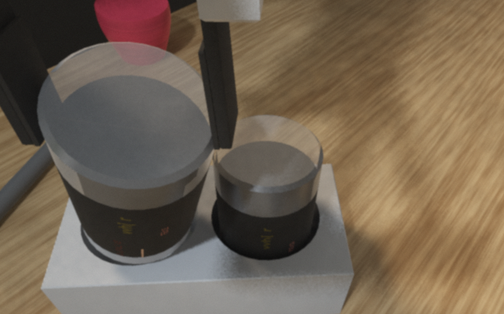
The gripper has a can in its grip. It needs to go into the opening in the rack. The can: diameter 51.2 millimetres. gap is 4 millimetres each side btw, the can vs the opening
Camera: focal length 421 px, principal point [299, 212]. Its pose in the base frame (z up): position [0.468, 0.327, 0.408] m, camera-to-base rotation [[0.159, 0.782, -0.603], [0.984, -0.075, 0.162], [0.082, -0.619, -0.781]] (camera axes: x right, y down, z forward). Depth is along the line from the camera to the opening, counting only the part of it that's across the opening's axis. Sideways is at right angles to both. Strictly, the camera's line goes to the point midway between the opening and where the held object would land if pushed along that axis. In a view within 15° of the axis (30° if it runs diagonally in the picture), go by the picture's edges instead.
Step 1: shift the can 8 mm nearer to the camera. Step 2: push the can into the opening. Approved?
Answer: No. That move goes the wrong way. Tilt the can's back end 5° to the left and 21° further from the camera, pivoting on its leading end. Shift the can 8 mm further from the camera. Then slide it straight in.
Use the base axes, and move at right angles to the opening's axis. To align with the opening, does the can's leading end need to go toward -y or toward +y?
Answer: -y
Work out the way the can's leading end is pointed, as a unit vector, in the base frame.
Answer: [-0.32, -0.20, -0.93]
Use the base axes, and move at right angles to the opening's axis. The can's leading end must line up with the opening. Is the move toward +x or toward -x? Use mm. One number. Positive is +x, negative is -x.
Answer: -8
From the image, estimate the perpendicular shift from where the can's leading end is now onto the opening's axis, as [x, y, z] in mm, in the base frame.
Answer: [-7.8, -2.3, 0.0]
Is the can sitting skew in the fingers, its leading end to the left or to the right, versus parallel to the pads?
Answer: left
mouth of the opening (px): [140, 217]
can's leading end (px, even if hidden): [139, 214]
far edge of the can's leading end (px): [126, 172]
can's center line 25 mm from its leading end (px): [138, 195]
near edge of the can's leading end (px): [152, 258]
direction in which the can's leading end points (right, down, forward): [-0.32, 0.34, 0.88]
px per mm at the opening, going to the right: 2.0
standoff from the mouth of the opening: 12 mm
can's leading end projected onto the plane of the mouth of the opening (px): [144, 229]
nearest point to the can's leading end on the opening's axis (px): [135, 202]
